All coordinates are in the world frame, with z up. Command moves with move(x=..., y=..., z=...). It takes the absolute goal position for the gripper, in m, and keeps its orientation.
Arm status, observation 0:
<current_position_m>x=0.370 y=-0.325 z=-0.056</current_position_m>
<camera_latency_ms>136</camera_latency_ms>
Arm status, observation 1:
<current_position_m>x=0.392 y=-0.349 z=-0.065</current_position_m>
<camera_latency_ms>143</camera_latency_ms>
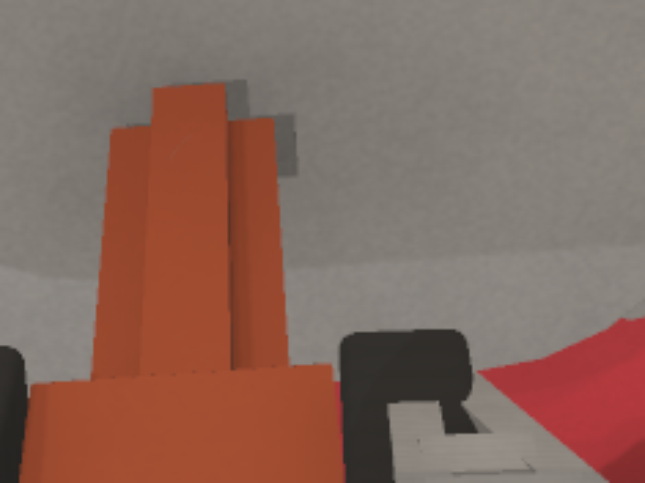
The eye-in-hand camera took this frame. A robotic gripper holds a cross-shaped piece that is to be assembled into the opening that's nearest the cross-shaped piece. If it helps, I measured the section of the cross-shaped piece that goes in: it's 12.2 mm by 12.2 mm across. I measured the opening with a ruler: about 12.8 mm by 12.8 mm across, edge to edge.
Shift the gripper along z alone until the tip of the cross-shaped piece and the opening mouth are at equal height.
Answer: move(x=0.392, y=-0.349, z=-0.067)
